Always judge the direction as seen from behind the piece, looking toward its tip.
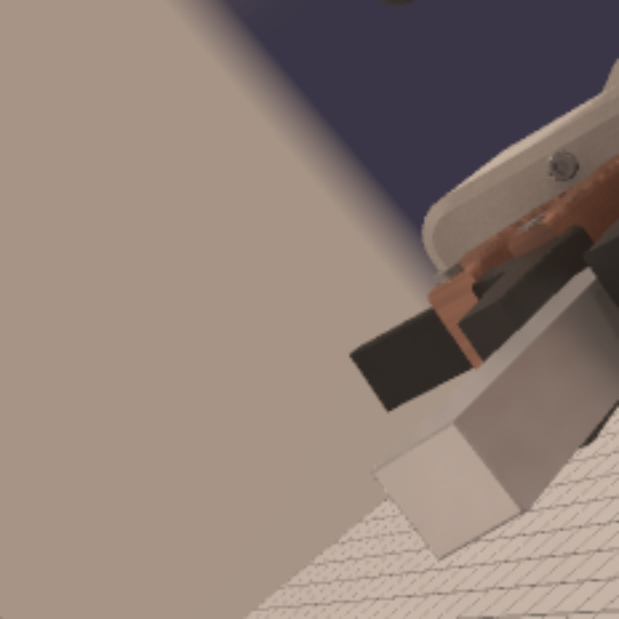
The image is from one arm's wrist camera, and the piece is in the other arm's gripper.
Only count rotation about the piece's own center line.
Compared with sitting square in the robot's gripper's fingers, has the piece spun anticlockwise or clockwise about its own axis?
clockwise
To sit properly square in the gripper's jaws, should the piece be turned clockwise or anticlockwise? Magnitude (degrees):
anticlockwise, 4.6°
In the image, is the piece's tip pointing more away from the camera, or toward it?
toward
